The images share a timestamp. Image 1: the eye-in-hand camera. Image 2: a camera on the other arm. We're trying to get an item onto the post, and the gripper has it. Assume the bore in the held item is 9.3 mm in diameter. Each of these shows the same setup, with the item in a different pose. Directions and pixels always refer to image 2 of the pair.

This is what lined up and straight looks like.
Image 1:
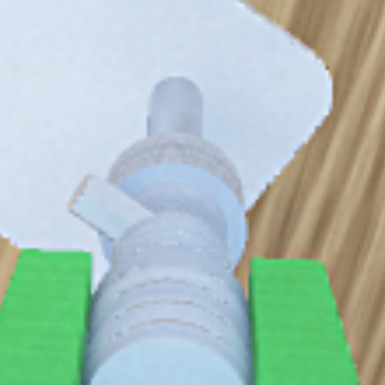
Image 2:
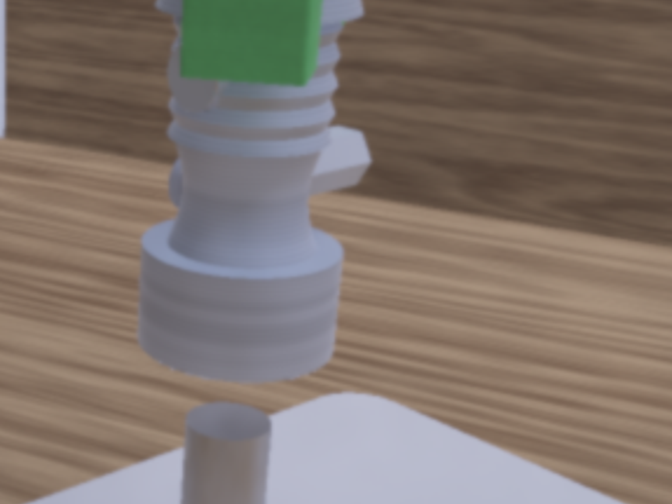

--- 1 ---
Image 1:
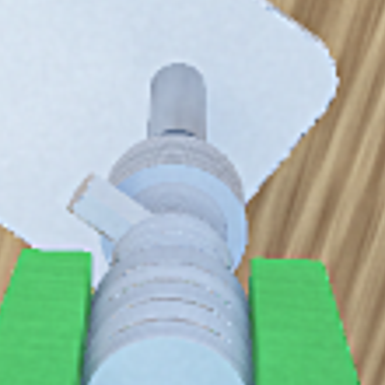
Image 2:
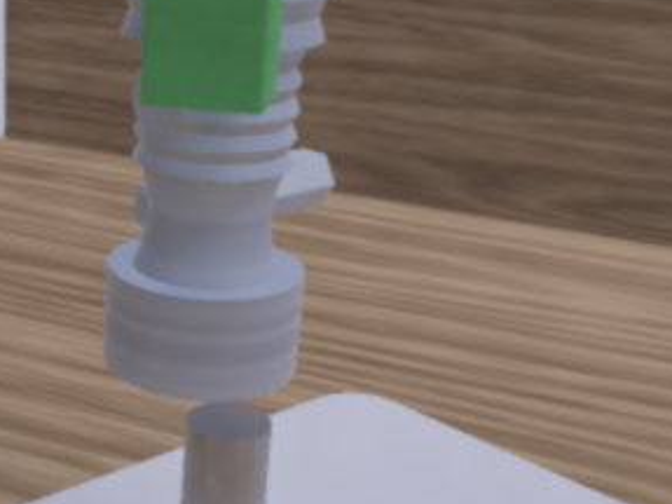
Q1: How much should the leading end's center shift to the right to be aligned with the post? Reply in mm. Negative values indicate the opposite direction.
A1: 3.4
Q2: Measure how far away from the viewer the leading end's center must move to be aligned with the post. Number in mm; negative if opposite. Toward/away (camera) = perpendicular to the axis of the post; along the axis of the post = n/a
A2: -0.7
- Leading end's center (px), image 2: (198, 362)

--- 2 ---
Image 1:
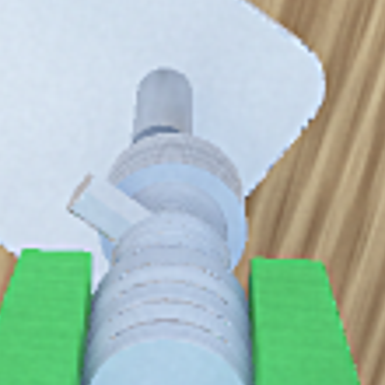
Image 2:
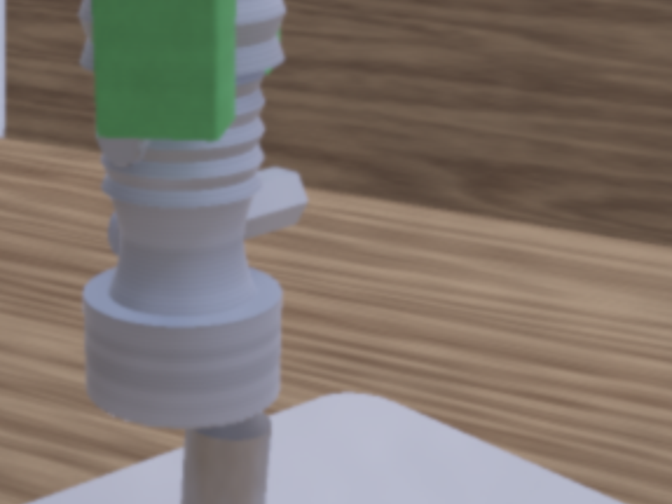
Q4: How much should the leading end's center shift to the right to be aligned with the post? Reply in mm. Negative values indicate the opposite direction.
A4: 4.8
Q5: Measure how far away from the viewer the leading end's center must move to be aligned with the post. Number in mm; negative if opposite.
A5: 1.1
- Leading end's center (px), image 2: (182, 388)

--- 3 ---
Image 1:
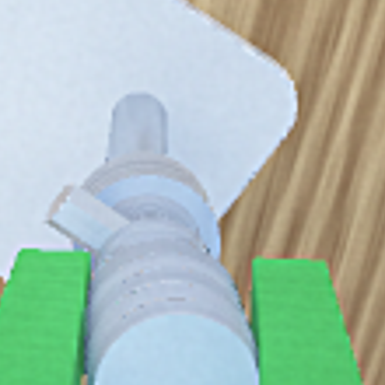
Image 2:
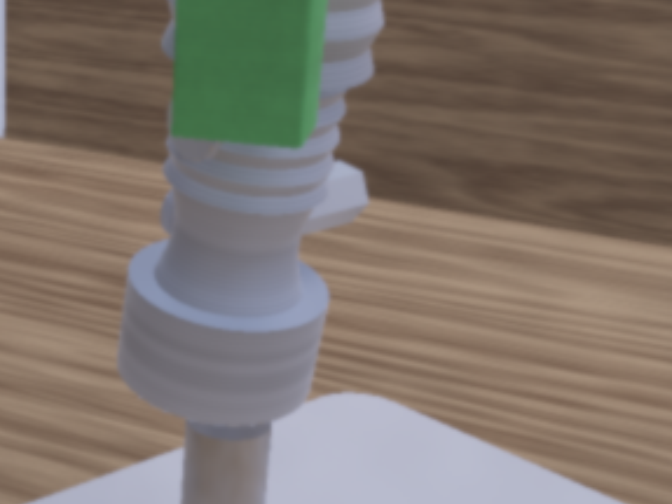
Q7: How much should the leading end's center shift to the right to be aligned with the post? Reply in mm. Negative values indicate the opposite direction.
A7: 1.9
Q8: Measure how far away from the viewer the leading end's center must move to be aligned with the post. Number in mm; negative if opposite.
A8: 1.1
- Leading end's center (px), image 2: (212, 373)

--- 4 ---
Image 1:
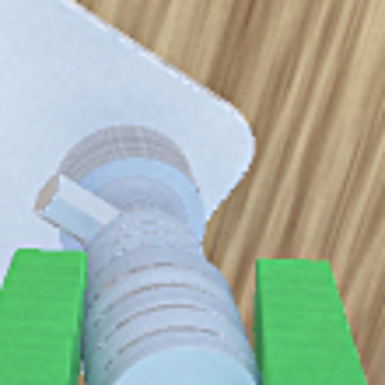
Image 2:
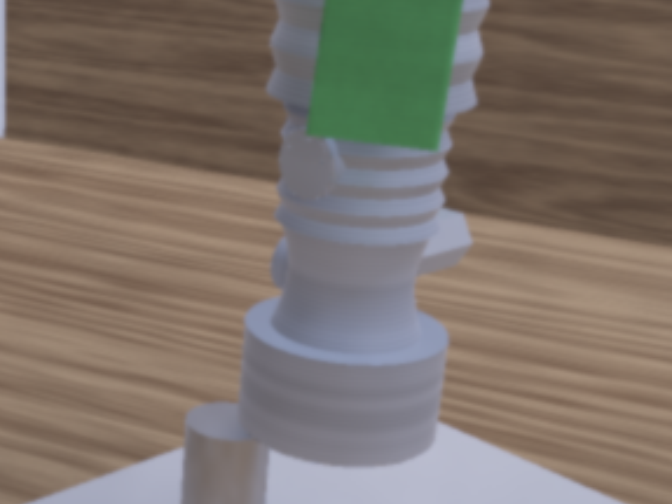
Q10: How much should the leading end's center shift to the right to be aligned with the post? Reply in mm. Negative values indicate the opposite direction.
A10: -10.4
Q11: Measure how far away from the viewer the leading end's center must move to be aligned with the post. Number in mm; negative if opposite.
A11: 0.9
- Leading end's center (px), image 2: (335, 424)
